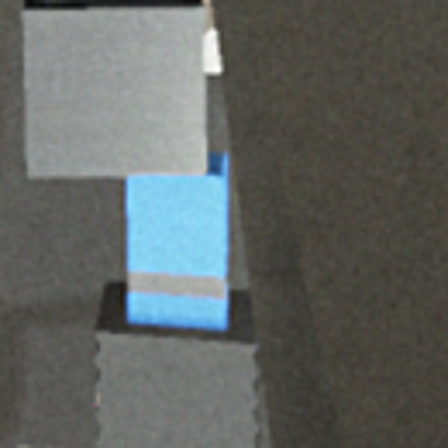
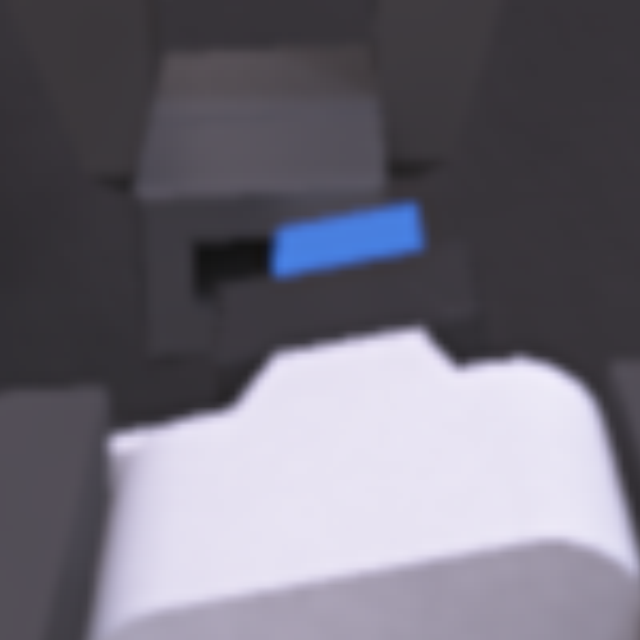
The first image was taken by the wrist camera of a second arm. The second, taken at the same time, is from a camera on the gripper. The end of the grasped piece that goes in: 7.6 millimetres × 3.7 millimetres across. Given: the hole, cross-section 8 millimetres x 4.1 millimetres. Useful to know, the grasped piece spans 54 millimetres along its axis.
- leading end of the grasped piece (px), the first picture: x=177, y=162
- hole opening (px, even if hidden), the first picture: x=116, y=145
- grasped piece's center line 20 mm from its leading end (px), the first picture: x=180, y=391
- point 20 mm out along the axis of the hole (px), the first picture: x=119, y=372
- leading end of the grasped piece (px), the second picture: x=352, y=247
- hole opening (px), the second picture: x=264, y=272
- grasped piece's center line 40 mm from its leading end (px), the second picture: x=365, y=546
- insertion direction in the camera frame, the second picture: [-0.03, -0.17, 0.99]
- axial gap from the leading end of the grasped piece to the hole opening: 0.7 mm
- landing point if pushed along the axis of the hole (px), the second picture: x=351, y=243
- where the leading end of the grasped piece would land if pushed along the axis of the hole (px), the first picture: x=177, y=154
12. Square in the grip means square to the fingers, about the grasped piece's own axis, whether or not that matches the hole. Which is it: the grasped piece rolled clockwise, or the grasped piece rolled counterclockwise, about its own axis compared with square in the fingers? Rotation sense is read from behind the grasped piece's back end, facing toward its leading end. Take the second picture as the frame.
counterclockwise
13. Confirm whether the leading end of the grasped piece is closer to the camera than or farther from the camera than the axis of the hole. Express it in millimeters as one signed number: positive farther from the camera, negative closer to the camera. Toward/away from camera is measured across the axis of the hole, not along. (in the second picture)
-1.7
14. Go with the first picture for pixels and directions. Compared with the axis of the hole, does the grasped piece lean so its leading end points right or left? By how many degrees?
0.0°
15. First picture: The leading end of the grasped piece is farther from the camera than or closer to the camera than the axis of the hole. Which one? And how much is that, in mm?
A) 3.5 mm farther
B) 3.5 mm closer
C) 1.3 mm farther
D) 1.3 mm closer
D
